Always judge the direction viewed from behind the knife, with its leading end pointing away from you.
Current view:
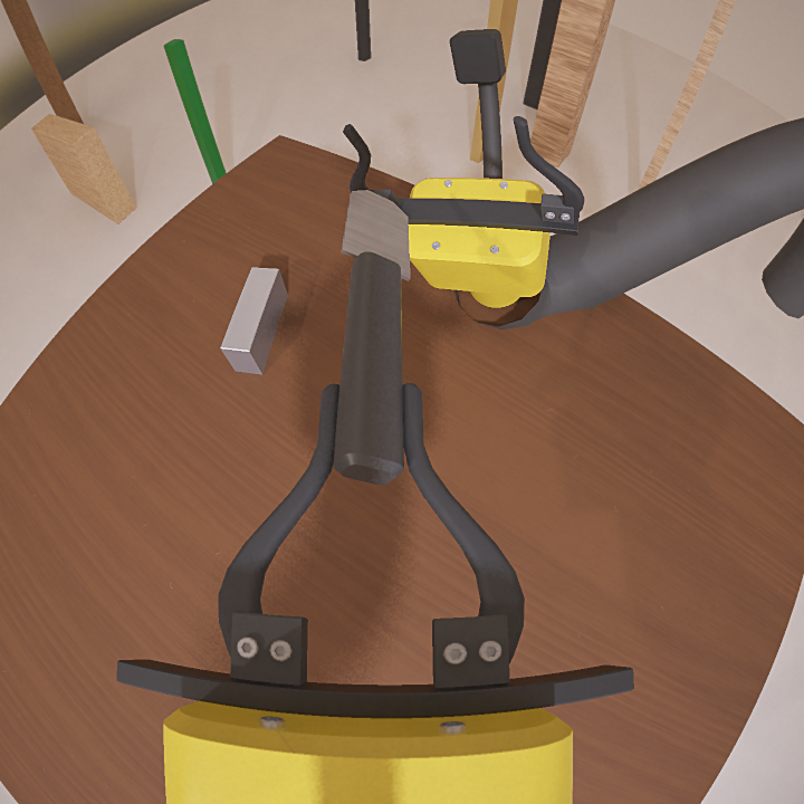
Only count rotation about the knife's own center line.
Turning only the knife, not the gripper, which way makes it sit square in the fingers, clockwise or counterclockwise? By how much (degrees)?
30.0° counterclockwise
